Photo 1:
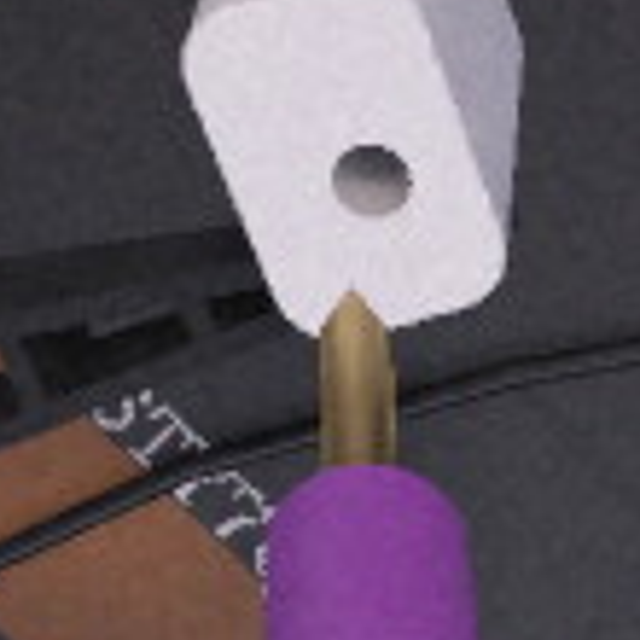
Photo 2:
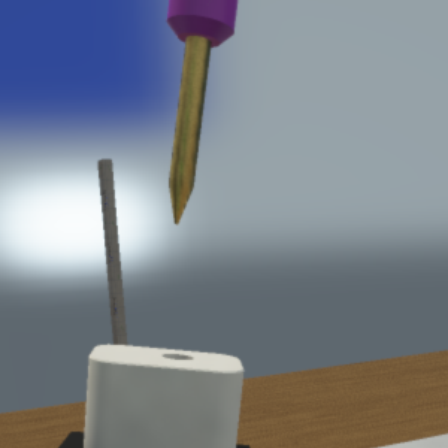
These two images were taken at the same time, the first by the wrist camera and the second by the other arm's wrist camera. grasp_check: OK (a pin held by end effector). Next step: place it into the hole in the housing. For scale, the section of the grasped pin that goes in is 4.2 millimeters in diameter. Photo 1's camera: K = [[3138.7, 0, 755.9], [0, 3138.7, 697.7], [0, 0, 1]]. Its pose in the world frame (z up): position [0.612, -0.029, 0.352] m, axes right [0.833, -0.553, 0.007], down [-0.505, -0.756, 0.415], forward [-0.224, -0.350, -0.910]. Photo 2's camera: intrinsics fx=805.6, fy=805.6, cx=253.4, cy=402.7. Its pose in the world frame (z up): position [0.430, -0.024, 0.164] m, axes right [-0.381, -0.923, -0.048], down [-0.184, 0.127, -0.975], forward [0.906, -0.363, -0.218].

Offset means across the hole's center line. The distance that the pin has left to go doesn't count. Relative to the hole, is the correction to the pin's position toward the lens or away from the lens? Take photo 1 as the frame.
Away from the lens
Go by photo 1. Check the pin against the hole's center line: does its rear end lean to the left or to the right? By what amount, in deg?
6° right
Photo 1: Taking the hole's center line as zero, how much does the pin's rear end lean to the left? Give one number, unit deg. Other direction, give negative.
-6
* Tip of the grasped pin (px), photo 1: (351, 292)
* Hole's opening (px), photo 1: (371, 181)
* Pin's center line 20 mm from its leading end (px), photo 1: (360, 450)
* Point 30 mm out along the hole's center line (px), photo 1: (336, 386)
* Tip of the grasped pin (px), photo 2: (176, 224)
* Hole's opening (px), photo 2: (177, 356)
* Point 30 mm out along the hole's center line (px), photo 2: (193, 175)
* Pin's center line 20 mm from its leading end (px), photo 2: (191, 99)
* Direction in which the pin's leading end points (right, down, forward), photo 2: [-0.14, 0.98, 0.13]
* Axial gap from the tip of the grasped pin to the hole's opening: 21.9 mm
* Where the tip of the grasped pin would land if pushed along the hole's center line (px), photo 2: (165, 354)
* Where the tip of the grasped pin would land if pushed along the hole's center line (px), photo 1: (375, 149)
